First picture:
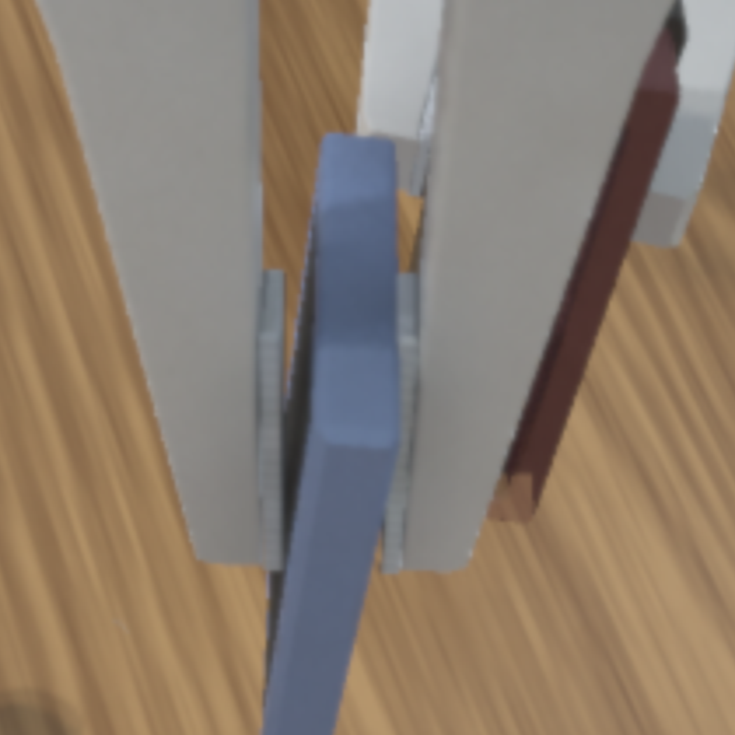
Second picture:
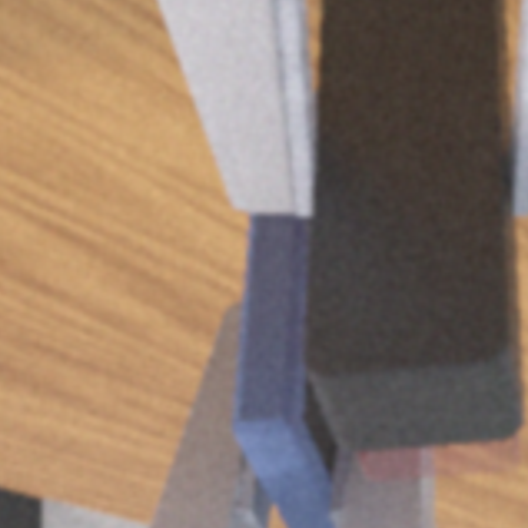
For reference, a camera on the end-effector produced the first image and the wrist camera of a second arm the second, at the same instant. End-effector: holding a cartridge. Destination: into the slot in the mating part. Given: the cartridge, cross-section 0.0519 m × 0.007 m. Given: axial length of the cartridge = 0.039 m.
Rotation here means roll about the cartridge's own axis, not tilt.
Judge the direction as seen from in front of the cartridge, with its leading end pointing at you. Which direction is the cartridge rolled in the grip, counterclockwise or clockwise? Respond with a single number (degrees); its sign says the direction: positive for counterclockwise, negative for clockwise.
6
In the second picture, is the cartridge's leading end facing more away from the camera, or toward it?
toward
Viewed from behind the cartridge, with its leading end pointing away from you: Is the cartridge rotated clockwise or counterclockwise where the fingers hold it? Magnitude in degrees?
6° clockwise
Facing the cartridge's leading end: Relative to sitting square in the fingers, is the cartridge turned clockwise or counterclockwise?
counterclockwise
